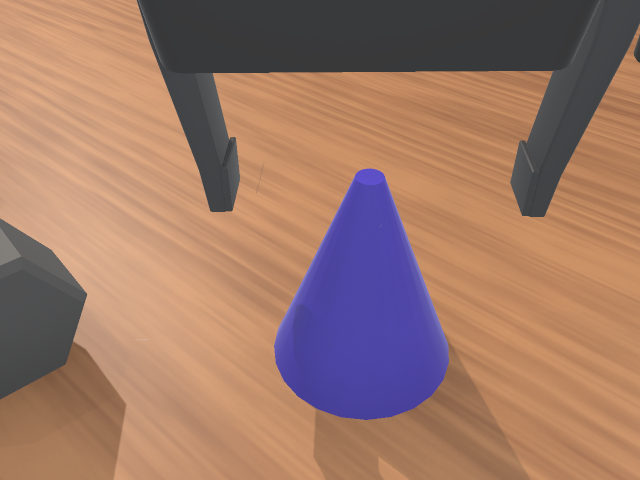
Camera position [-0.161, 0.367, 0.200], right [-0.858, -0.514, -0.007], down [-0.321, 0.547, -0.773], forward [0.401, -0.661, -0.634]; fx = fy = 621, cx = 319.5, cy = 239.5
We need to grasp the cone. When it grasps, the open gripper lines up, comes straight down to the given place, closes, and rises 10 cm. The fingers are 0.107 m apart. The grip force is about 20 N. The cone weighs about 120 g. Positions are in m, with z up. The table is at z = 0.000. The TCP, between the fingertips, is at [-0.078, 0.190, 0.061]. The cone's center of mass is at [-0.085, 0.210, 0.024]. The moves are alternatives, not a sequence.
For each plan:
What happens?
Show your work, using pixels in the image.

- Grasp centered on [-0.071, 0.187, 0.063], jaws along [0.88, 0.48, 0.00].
Open fingertips: [226, 181] and [501, 186]
Their height above the table: 0.063 m
Way in: clear.
Between the pads: nothing. They close 0.004 m to the side of it.
Answer: The fingers miss it, and close on air.

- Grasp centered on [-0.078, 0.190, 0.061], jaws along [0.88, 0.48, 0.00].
Open fingertips: [236, 195] and [515, 199]
Their height above the table: 0.061 m
Way in: clear.
The fingers overlap it by 0.008 m from their tips.
They only catch its edge, so the first finger pushes it aside.
Answer: A finger catches its edge, and pushes it aside.

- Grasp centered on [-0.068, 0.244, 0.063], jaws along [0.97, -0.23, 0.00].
Open fingertips: [177, 199] and [400, 351]
Their height above the table: 0.063 m
Way in: clear.
Between the pads: nothing. They close 0.013 m to the side of it.
Answer: The fingers miss it, and close on air.
